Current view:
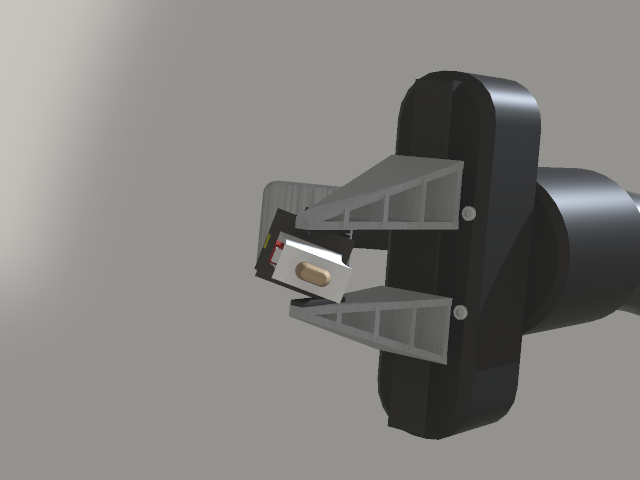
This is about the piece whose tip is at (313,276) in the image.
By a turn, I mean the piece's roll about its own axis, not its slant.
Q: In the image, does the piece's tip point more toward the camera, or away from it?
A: Toward

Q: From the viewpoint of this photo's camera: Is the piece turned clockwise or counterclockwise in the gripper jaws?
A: Clockwise

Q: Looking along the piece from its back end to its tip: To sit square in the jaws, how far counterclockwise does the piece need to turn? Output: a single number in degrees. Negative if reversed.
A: -17
